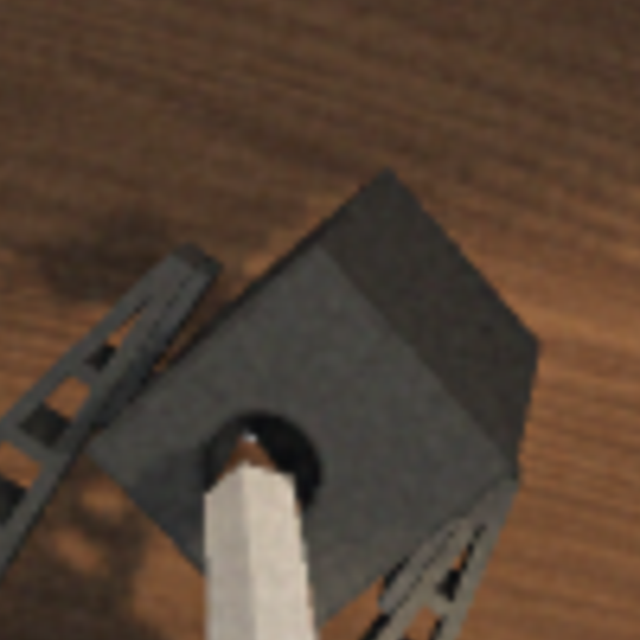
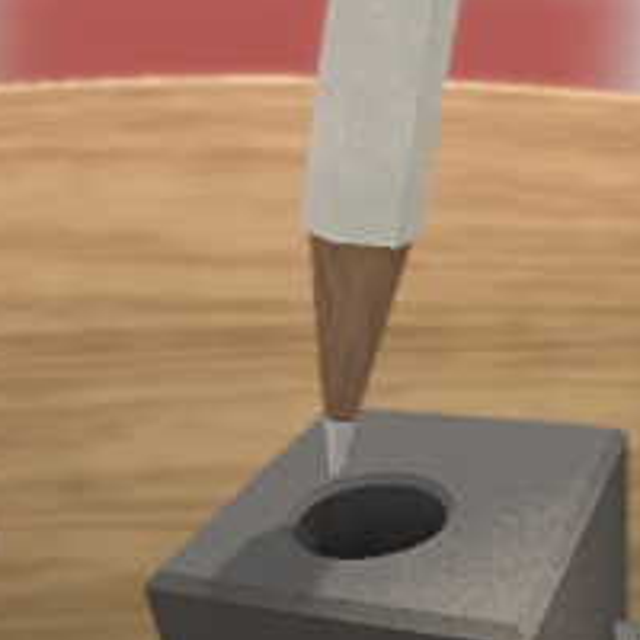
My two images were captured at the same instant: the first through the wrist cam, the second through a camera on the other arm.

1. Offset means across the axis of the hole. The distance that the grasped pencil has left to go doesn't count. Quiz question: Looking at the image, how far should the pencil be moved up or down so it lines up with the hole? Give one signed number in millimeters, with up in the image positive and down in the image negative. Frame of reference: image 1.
-4.8 mm
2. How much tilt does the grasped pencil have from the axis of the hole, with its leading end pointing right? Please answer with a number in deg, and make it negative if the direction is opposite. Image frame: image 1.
-11
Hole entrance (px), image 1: (259, 473)
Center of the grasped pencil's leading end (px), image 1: (246, 437)
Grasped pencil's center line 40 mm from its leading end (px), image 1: (258, 579)
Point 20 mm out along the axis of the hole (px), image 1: (226, 526)
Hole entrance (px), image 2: (369, 512)
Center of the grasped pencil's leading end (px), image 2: (335, 472)
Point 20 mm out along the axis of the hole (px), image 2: (340, 293)
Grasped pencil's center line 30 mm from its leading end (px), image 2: (373, 135)
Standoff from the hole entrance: 2.3 mm
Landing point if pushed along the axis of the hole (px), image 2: (339, 494)
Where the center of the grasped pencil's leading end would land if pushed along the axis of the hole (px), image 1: (250, 432)
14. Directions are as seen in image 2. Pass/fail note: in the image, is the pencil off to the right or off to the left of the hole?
Off to the left
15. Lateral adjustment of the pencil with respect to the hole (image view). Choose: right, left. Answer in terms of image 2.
Right
